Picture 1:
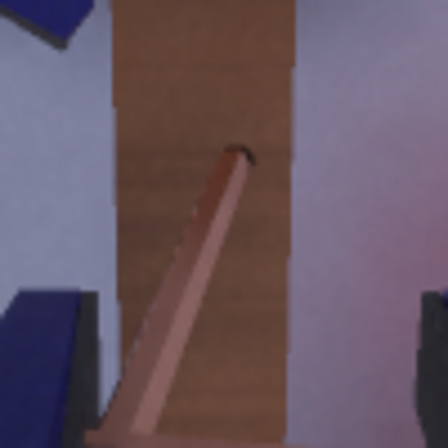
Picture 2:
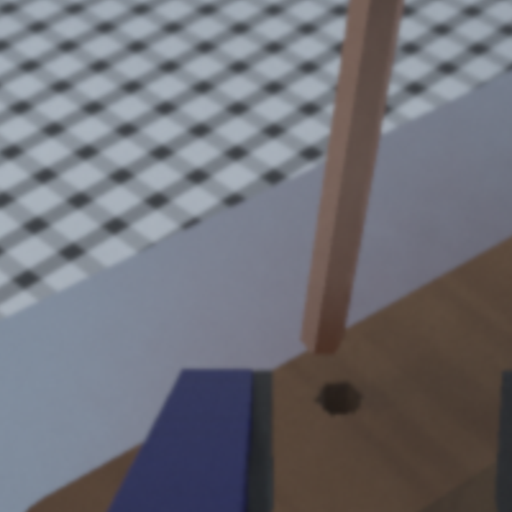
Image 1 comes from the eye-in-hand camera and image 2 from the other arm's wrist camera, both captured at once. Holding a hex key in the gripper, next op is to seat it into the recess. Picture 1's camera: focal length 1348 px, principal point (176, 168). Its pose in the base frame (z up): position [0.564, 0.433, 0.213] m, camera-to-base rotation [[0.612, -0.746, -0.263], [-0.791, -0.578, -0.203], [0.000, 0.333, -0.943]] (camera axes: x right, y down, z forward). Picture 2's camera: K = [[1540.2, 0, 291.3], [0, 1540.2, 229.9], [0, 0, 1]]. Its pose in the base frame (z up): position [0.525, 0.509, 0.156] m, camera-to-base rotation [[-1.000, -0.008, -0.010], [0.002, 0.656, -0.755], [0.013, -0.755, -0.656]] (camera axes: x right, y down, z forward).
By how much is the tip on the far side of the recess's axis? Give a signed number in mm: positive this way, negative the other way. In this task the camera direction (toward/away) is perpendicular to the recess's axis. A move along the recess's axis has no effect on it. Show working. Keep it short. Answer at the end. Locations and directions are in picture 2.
Picture 2: tip at (321, 340), recess at (339, 397)
Picture 1: tip at (232, 164), recess at (236, 161)
Let g be the gap along the axis, d the offset away from picture 2's camera, and s the offset to the right in picture 2
s ≈ -2.3 mm
In picture 2 it looks 6.1 mm out along the axis: 0.68 g + 0.73 d + 0.01 s = 6.1
In picture 1 it looks -0.5 mm across the axis (right is positive): 0.66 d - 0.75 s = -0.5
Solving: g = 12.6 mm, d = -3.4 mm
Answer: -3.4
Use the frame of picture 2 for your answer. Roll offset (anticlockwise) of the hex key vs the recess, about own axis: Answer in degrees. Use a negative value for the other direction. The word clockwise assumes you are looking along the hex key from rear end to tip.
0
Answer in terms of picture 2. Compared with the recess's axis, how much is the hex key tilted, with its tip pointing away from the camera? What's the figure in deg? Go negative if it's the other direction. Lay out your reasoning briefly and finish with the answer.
Tip at (321, 340)
30 mm back along its center line: (352, 152)
If it were straight, that would be at (329, 121)
The difference has a component of 27.0 px nearer to the camera
At about 6.35 px/mm, that's 27.0 / 6.35 = 4.3 mm
Its rear end leans asin(4.3 / 30) = 8° that way, so its tip points further from the camera
Answer: +8
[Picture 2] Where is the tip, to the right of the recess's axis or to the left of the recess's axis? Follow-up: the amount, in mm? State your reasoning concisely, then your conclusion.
Tip at (321, 340), recess at (339, 397)
Gap along the axis ≈ 12.6 mm
Pushed straight in, it lands at (318, 418)
Its miss has a component of 19.9 px to the left
Scale that way ≈ 8.63 px/mm
Offset = 19.9 / 8.63 = 2.3 mm
Answer: Left, 2.3 mm
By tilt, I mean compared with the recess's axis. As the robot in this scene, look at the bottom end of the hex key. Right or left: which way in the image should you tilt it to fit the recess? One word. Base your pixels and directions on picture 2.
right
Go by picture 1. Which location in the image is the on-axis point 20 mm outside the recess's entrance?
(242, 210)
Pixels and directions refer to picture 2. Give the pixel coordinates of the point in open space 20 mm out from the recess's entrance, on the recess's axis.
(345, 270)
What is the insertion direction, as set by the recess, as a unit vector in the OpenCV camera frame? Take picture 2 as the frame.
[-0.01, 0.75, 0.66]
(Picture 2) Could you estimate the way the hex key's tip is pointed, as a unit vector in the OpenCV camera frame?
[-0.08, 0.65, 0.76]
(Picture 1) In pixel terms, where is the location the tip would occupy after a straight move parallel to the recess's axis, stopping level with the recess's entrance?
(229, 136)
